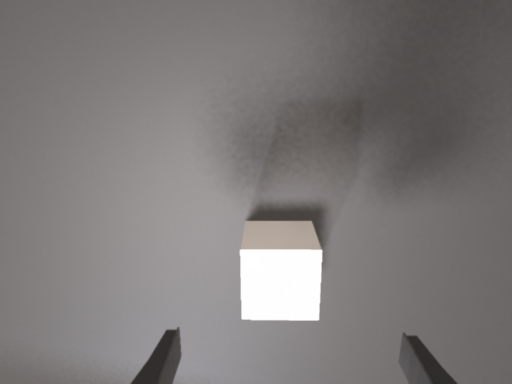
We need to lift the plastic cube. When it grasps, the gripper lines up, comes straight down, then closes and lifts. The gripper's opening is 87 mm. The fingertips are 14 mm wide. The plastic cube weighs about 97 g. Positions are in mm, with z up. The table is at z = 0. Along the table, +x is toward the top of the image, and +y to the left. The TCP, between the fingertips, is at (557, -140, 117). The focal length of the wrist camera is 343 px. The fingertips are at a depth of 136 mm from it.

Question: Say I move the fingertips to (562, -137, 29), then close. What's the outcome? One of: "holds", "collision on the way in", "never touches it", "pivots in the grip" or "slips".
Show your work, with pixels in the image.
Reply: Open fingertips: (208, 240) and (344, 242)
Their height above the table: 29 mm
Way in: clear.
The fingers overlap it by 18 mm from their tips.
Width at the pads: 47 mm
Once gripped, the pads press on it head-on.
Weight: about 97 g
Center of mass: (279, 266), 21 mm horizontally from the middle of where it's gripped
The pads can hold that.
Answer: holds

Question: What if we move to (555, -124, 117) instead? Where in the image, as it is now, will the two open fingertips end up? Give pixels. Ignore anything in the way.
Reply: (141, 346) and (358, 351)

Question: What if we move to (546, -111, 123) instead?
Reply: (106, 372) and (326, 378)
